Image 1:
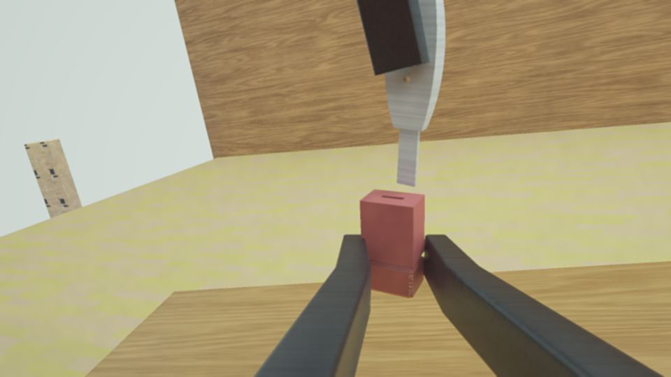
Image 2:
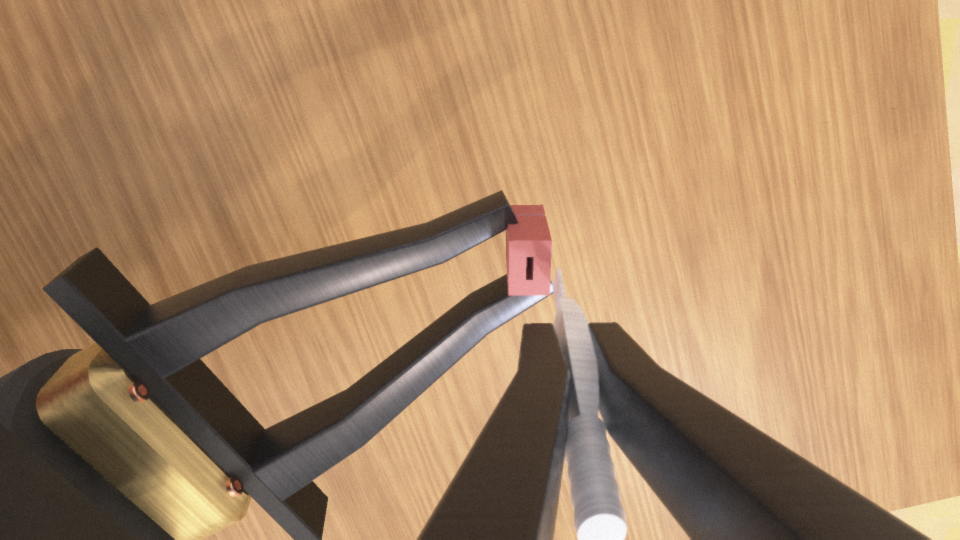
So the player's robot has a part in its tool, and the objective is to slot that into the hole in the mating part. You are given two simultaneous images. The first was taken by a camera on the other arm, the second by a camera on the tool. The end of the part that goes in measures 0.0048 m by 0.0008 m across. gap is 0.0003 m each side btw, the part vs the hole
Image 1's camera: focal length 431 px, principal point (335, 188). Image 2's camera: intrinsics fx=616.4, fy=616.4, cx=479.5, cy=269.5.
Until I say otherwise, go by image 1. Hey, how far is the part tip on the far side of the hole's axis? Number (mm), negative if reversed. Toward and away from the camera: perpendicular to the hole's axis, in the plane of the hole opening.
+4.8
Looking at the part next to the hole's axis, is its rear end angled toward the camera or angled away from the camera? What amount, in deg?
2 degrees toward
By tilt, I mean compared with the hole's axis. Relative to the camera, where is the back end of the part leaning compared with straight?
Toward the camera
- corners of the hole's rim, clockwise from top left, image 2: (526, 256), (533, 256), (532, 280), (525, 280)
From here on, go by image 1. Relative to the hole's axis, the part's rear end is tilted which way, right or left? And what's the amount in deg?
3 degrees right
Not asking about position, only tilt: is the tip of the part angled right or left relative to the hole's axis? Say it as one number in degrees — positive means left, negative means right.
+3
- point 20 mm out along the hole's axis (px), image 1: (391, 111)
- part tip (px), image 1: (406, 184)
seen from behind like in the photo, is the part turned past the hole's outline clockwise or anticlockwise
clockwise
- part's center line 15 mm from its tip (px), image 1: (410, 123)
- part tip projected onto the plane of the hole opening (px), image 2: (555, 274)
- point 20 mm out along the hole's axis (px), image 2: (536, 315)
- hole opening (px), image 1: (392, 197)
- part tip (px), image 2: (556, 277)
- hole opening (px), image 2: (529, 268)
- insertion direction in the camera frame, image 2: [0.01, -0.43, 0.90]
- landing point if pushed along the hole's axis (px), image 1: (406, 190)
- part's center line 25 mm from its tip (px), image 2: (569, 348)
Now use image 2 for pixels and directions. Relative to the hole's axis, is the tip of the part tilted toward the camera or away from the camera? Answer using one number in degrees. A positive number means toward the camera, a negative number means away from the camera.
+4
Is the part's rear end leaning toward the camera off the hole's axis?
no
